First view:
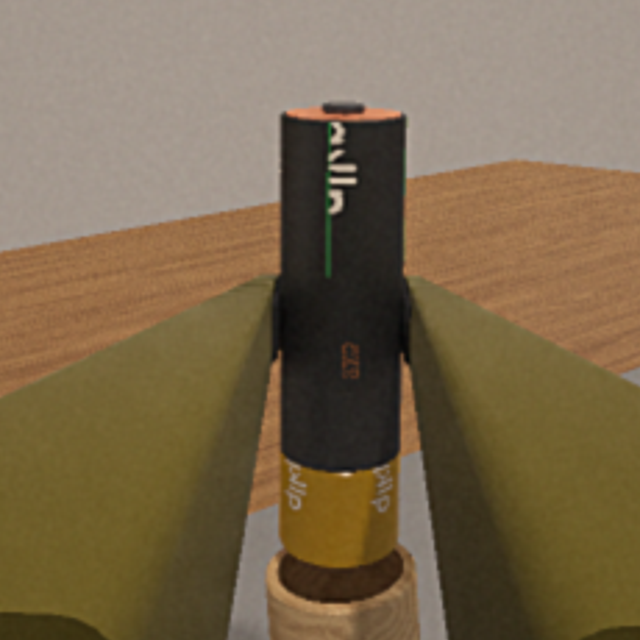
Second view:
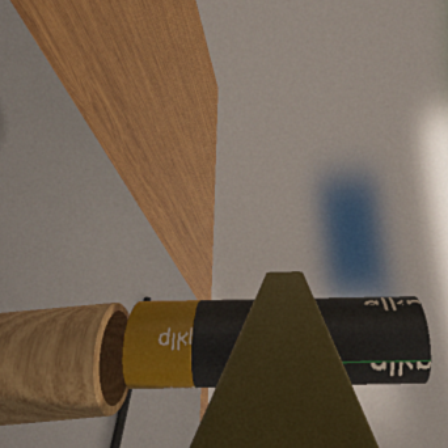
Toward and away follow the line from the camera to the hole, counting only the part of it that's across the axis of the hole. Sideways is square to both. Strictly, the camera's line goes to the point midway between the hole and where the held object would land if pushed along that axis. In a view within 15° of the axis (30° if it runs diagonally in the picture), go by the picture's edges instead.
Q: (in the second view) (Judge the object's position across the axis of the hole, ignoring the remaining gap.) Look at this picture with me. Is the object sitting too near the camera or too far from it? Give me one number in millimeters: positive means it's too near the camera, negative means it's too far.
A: -2.6 mm
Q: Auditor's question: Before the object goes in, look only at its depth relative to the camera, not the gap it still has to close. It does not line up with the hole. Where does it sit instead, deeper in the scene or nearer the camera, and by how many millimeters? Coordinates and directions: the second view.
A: Deeper in the scene, 2.6 mm
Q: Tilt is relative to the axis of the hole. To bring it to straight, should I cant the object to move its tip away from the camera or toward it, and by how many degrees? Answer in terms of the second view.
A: Tip away from the camera, 2°
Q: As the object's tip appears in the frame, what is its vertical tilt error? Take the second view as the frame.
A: Tip tilted up
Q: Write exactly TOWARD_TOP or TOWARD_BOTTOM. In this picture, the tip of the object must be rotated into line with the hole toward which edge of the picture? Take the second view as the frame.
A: TOWARD_BOTTOM
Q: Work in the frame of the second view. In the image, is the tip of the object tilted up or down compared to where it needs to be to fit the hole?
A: up
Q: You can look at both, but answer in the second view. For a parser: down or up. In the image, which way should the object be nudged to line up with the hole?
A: down
